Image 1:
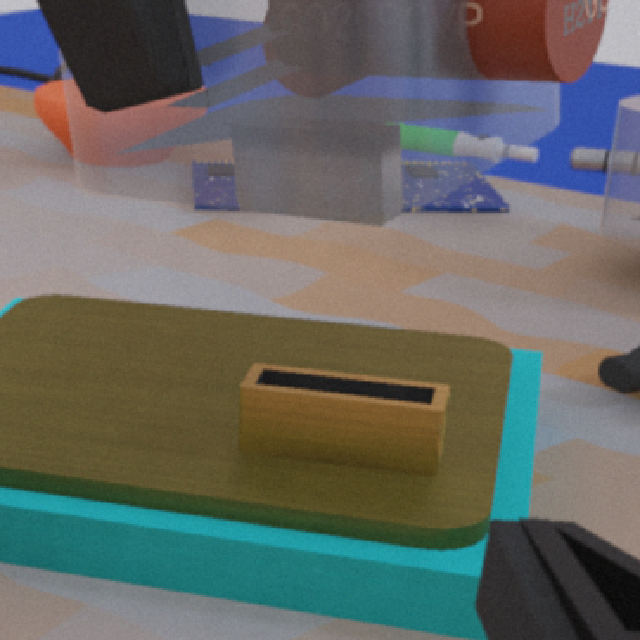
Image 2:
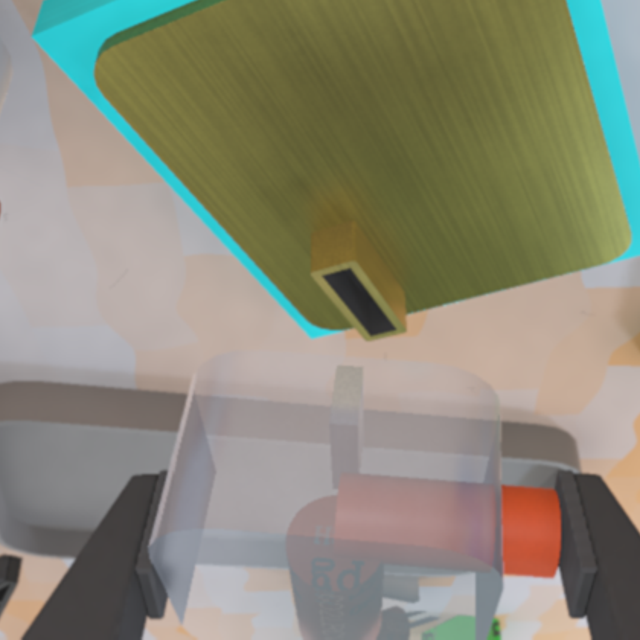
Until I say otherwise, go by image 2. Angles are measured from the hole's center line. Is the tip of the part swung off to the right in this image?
Yes.
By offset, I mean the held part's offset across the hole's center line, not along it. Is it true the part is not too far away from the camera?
Yes
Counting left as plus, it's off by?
2.2 mm
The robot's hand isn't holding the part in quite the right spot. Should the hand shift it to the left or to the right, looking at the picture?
It should shift it to the right.
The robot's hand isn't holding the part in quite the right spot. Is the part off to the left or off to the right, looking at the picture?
It's off to the left.
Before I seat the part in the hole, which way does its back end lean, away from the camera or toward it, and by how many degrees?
Toward the camera, by 5 degrees.
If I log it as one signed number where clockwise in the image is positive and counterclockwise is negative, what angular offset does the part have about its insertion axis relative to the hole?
23°
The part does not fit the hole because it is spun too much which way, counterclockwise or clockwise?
clockwise
